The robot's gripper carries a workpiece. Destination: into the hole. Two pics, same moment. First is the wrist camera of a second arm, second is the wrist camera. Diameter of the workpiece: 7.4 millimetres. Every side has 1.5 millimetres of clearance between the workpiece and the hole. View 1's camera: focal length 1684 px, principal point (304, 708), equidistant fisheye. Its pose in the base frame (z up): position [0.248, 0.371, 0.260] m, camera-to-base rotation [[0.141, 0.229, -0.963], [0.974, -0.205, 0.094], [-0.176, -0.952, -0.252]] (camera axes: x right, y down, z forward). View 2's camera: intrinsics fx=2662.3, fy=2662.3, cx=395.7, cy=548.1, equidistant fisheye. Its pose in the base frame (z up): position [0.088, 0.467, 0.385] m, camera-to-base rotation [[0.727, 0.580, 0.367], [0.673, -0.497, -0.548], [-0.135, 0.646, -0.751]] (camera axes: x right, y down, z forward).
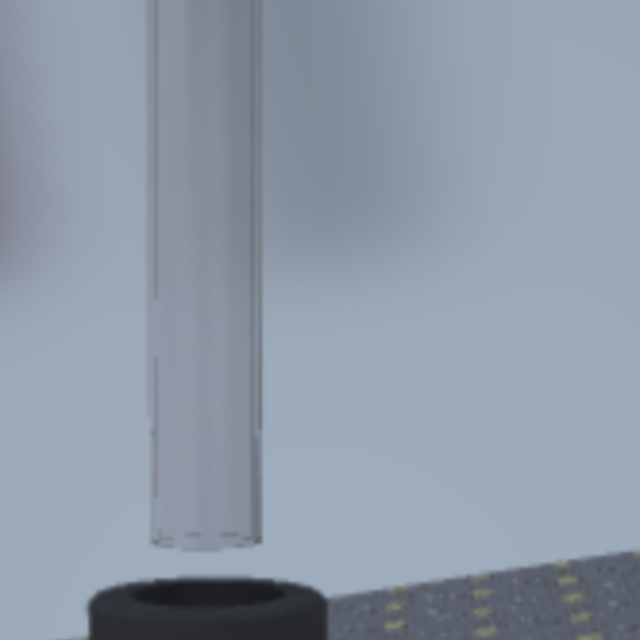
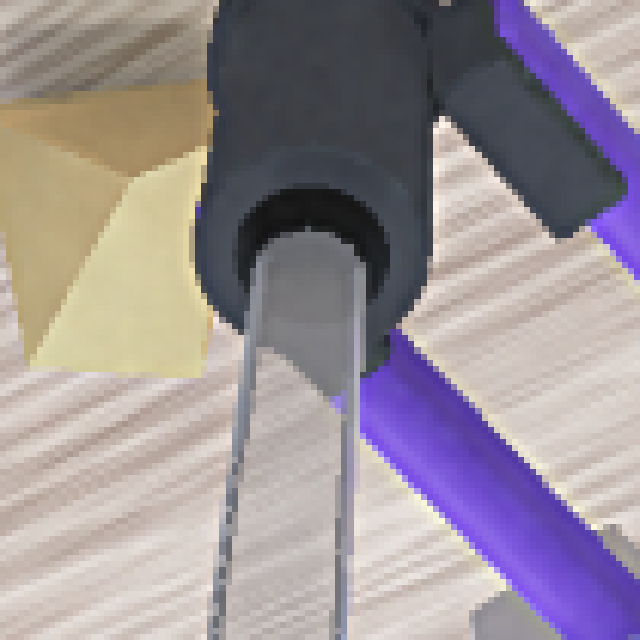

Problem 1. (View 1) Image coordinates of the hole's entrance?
(207, 594)
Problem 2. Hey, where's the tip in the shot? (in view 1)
(206, 541)
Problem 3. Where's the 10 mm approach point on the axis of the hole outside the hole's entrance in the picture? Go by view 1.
(205, 445)
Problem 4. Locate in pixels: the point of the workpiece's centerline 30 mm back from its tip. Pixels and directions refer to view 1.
(204, 90)
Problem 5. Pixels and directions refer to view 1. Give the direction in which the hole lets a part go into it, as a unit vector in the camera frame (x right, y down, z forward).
[0.00, 0.97, 0.23]
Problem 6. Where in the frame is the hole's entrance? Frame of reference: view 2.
(311, 256)
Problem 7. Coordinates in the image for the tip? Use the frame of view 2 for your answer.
(309, 280)
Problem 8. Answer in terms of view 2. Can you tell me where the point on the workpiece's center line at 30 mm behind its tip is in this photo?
(286, 528)
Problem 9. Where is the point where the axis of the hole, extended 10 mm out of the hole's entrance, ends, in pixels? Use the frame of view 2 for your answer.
(304, 327)
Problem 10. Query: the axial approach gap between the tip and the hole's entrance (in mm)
3.5 mm
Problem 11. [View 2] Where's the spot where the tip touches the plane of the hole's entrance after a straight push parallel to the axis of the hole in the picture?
(311, 256)
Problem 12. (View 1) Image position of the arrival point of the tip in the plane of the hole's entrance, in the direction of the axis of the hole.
(207, 594)
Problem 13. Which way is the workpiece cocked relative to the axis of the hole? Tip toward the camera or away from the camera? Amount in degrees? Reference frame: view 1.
0°
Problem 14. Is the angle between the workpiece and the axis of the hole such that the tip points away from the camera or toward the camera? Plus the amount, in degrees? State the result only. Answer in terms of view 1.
0°
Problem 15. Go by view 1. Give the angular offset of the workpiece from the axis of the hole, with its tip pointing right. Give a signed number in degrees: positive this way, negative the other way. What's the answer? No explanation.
0
